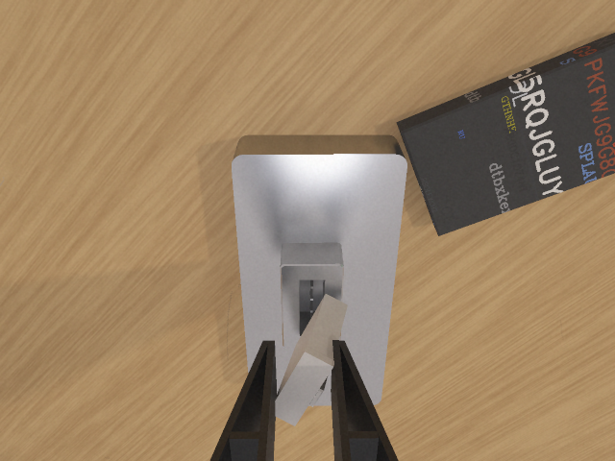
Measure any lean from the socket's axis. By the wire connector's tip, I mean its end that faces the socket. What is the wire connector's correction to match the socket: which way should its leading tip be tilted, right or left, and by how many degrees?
Left, 12 degrees
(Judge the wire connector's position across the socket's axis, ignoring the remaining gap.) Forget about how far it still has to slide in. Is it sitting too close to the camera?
No
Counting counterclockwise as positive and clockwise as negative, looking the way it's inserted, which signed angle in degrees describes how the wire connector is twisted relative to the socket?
-24°
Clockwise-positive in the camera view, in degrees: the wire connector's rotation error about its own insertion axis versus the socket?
24°
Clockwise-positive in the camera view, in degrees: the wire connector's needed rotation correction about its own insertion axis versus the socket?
-24°
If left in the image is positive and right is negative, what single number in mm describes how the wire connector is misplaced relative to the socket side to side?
-2.5 mm
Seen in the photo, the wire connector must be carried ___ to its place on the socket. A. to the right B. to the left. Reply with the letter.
B
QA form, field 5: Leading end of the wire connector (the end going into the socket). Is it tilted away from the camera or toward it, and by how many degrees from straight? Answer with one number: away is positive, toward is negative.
7°
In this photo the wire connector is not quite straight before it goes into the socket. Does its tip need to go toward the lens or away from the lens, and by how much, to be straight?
Toward the lens, 7°
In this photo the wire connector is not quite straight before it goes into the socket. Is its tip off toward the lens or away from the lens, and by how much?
Away from the lens, 7°
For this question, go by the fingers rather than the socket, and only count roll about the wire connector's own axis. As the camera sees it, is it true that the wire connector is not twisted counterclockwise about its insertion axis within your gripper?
Yes
